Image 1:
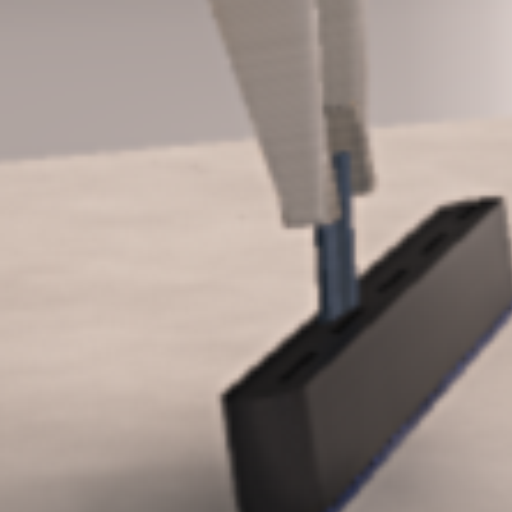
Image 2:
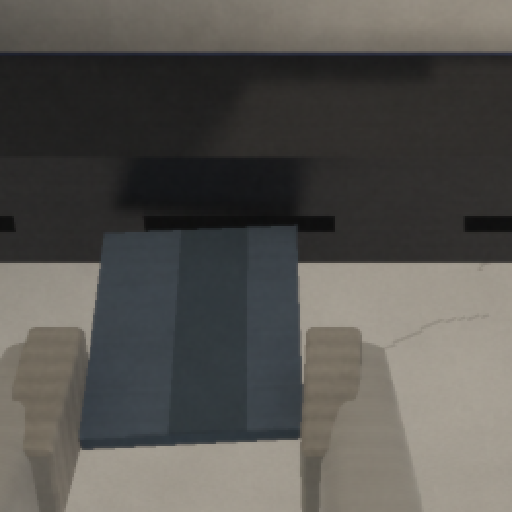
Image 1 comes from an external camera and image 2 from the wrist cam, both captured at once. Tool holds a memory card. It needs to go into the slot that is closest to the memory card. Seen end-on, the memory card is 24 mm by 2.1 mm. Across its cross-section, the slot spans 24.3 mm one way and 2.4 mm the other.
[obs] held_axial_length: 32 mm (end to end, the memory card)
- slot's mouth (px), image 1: [348, 320]
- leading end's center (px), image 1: [339, 313]
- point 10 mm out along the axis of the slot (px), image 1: [341, 273]
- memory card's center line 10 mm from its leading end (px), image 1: [336, 264]
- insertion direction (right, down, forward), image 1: [0.15, 0.99, 0.00]
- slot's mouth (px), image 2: [239, 223]
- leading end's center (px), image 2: [201, 234]
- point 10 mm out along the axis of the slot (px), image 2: [233, 274]
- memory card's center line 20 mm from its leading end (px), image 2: [195, 354]
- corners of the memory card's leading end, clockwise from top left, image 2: [104, 231], [296, 224], [296, 236], [106, 244]
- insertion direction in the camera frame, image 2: [0.00, -0.54, 0.84]
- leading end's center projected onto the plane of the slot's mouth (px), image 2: [203, 221]
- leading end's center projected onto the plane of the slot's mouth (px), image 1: [341, 325]

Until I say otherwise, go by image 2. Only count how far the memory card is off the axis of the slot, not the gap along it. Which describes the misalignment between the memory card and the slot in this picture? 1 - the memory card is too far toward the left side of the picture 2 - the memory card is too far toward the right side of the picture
1

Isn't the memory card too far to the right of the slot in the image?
No

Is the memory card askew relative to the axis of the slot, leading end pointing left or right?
left

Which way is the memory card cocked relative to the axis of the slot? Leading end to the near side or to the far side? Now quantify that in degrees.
4° to the near side

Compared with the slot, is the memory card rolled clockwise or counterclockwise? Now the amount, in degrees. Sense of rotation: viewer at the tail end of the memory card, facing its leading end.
0°

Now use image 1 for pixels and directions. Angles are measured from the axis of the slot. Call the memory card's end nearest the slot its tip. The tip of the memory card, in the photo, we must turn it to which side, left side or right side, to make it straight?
right

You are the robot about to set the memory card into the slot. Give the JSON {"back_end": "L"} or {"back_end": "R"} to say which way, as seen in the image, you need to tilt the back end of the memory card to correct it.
{"back_end": "L"}
